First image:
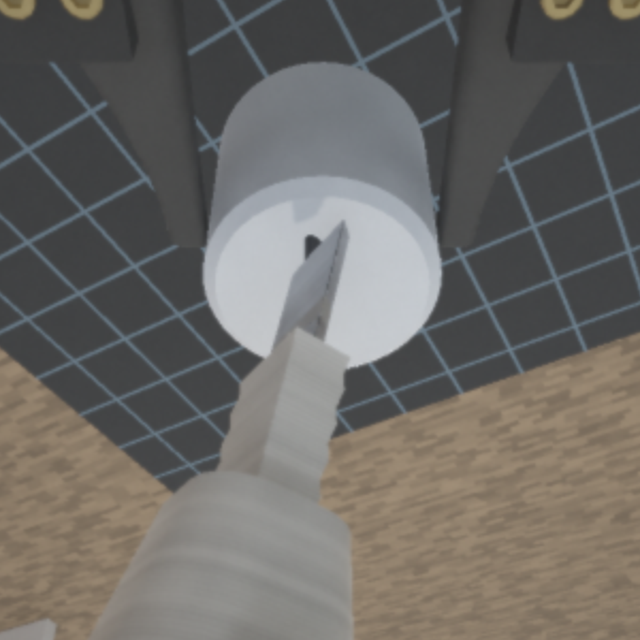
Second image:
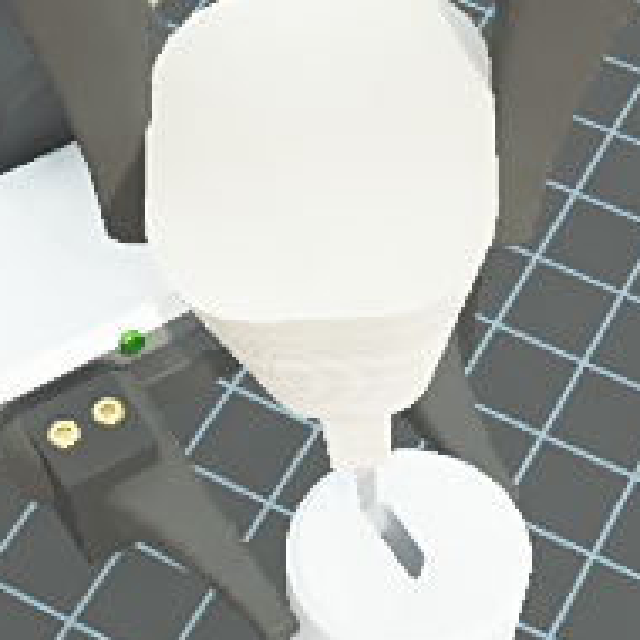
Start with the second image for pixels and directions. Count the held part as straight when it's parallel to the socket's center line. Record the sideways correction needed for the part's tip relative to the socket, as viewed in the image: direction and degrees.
Left, 4°
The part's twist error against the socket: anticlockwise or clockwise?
The twist error is clockwise.
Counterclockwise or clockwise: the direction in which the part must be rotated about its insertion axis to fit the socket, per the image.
counterclockwise
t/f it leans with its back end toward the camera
true
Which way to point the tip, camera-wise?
Toward the camera.
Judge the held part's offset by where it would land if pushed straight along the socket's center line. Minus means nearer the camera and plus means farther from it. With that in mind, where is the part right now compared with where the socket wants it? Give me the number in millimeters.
+8.2 mm
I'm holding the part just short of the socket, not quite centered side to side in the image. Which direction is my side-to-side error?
Leftward.
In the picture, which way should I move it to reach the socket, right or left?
right
